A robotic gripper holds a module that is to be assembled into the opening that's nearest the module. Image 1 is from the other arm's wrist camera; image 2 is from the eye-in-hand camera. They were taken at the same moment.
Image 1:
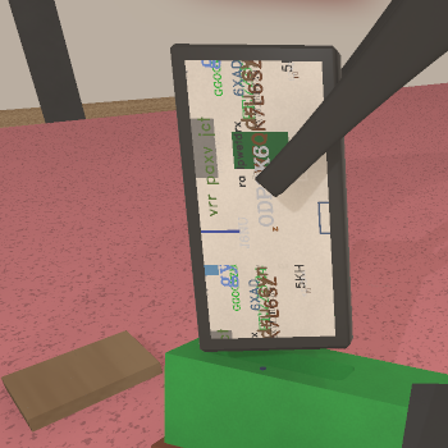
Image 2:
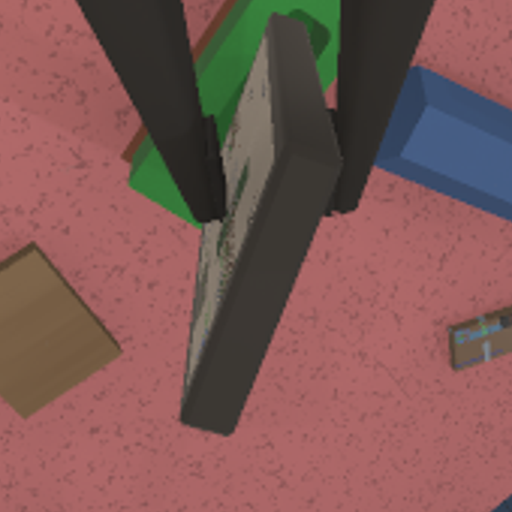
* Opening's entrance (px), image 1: (278, 358)
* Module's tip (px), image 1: (278, 346)
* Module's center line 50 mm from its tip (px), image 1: (268, 201)
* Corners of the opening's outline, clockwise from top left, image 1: (198, 350), (223, 338), (357, 367), (341, 382)
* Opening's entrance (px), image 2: (254, 107)
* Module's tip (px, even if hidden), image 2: (254, 110)
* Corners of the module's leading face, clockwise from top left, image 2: (274, 16), (300, 26), (235, 198), (211, 191)
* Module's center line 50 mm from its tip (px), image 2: (255, 185)
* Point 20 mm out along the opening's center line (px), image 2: (261, 123)
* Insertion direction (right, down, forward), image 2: [-0.16, -0.26, 0.95]
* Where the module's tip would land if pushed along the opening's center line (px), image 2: (253, 107)
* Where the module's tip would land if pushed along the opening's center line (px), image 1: (278, 358)
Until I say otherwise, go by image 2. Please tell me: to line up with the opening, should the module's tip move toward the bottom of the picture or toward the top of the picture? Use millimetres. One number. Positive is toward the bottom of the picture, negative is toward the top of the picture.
0
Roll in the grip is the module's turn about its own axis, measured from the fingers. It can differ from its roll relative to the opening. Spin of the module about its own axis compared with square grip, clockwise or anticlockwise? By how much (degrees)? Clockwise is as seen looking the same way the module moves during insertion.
Clockwise, 23.3°
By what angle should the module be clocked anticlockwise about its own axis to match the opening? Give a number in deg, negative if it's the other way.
-15.1
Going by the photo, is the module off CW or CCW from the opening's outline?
It's off 15.1° CCW.
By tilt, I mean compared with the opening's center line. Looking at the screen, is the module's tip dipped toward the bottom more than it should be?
No
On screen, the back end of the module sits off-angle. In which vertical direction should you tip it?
Up
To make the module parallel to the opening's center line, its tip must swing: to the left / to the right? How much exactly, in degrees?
Left, 4.4°
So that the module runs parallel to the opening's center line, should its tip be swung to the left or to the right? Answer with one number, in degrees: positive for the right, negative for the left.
-4.4
